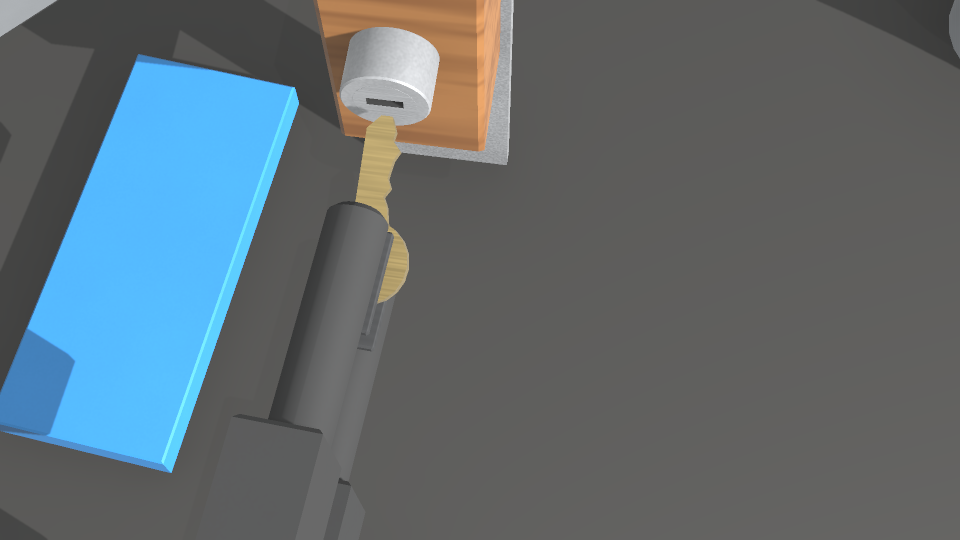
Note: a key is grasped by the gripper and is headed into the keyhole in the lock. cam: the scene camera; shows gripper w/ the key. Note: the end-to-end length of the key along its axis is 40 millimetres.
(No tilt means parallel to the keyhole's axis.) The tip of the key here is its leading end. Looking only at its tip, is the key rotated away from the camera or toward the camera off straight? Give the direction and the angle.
Toward the camera, 18°
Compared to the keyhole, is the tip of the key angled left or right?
Left.
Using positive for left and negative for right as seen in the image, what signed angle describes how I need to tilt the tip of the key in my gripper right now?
-2°
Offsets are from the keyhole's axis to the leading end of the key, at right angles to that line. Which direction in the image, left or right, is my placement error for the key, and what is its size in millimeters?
Right, 1 mm
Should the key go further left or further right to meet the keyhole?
left
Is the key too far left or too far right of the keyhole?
right
